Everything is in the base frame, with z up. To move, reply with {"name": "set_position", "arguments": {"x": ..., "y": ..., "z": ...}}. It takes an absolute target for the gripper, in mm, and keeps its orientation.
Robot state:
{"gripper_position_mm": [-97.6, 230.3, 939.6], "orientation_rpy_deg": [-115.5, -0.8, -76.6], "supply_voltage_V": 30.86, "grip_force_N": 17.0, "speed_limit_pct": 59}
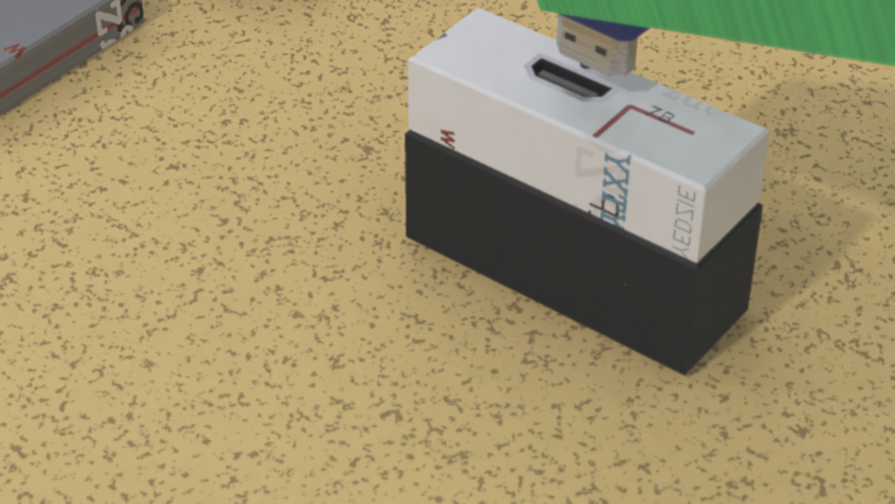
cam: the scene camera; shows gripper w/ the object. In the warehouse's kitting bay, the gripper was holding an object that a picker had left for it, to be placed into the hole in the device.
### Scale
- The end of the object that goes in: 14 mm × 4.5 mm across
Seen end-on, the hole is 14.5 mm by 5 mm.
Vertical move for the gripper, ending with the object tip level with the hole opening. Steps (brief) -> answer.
Now at [-97.6, 230.3, 939.6]
Move by [0.0, 0.0, -5.8]
x: -97.6 + 0.0 = -97.6
y: 230.3 + 0.0 = 230.3
z: 939.6 - 5.8 = 933.8
=> {"name": "set_position", "arguments": {"x": -97.6, "y": 230.3, "z": 933.8}}
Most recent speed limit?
59%
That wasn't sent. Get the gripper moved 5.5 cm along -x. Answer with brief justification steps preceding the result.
Now at [-97.6, 230.3, 939.6]
Move by [-55.0, 0.0, 0.0]
x: -97.6 - 55.0 = -152.6
y: 230.3 + 0.0 = 230.3
z: 939.6 + 0.0 = 939.6
=> {"name": "set_position", "arguments": {"x": -152.6, "y": 230.3, "z": 939.6}}
